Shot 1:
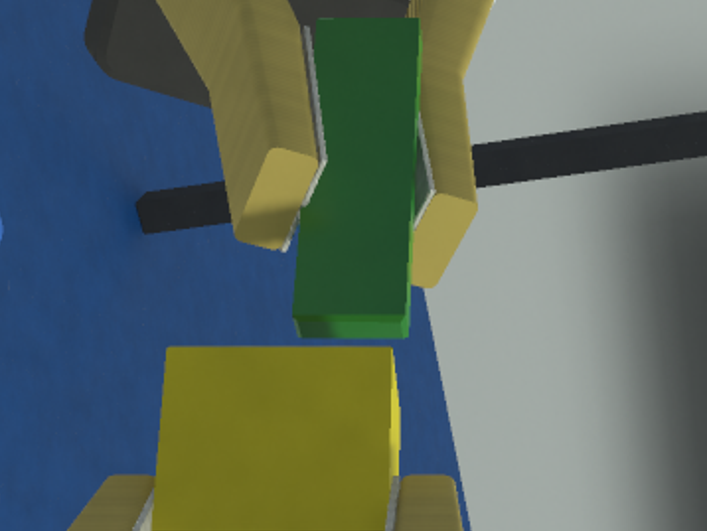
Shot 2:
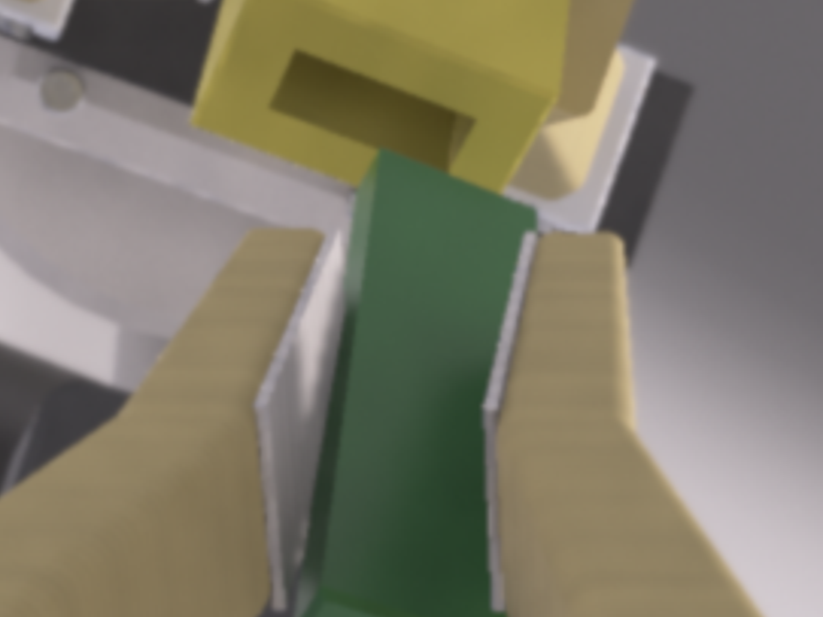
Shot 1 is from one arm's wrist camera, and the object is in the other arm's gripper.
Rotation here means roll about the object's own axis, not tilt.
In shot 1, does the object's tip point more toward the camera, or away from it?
Toward

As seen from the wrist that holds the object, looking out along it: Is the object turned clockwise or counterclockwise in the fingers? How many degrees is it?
Clockwise, 28.0 deg

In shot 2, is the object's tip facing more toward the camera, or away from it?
Away

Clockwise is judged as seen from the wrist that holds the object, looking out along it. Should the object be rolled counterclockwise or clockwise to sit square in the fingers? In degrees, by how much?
Counterclockwise, 28.0 deg

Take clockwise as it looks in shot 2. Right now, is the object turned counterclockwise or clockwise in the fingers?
Clockwise
